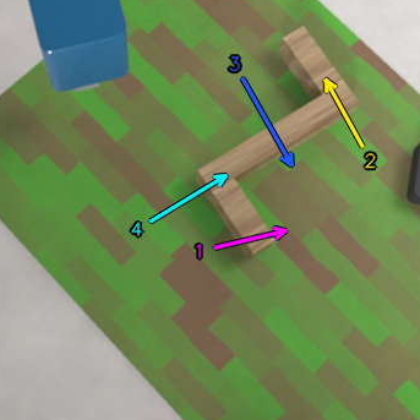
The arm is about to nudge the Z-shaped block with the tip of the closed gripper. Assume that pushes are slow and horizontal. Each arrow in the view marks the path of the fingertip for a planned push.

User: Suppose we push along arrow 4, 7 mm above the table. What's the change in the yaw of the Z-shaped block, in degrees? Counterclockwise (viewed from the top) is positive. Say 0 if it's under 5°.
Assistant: 0
